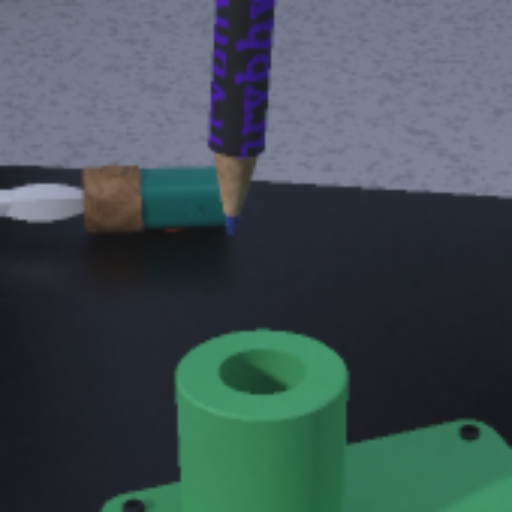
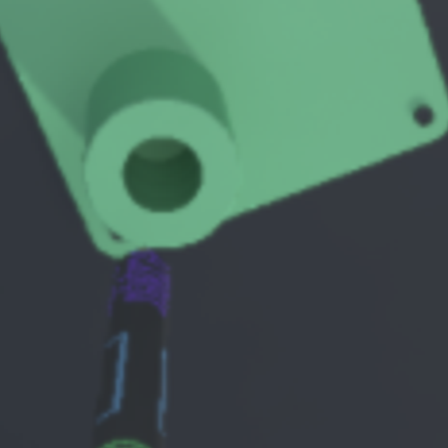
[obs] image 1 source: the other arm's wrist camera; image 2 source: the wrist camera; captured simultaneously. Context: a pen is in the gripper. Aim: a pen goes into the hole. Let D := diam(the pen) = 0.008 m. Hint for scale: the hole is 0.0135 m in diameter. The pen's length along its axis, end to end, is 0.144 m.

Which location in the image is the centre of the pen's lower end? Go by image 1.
[230, 234]

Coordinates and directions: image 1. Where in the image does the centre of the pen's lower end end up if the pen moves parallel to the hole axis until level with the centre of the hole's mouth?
[233, 359]

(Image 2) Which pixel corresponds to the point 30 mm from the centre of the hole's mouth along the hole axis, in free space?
[169, 241]

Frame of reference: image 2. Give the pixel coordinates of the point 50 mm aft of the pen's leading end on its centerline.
[133, 368]

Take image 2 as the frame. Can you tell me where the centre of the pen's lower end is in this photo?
[144, 248]

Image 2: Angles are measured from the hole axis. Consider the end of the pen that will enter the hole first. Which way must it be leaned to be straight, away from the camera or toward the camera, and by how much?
Toward the camera, 4°

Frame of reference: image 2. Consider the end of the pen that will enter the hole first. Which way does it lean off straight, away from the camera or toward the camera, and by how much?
Away from the camera, 4°

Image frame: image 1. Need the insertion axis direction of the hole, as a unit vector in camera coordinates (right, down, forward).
[-0.03, 0.85, 0.53]

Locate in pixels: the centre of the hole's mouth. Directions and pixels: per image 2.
[162, 175]

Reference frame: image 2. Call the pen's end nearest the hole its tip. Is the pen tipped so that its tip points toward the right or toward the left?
Its tip points toward the right.

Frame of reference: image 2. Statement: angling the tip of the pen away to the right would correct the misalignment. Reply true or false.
false

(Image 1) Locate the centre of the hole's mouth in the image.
[262, 371]

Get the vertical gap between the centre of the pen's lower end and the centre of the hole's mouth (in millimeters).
21.3 mm

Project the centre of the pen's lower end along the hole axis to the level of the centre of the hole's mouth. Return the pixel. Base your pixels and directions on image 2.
[141, 201]

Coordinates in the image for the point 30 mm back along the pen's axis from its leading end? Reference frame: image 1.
[243, 29]

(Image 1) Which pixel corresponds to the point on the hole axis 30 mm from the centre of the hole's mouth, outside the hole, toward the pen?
[260, 189]

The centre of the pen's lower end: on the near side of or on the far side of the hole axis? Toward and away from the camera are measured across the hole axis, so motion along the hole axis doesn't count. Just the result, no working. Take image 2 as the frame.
far side

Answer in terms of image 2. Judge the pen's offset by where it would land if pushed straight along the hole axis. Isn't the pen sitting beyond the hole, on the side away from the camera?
Yes

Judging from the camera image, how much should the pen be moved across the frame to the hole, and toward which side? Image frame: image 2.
3.9 mm toward the right
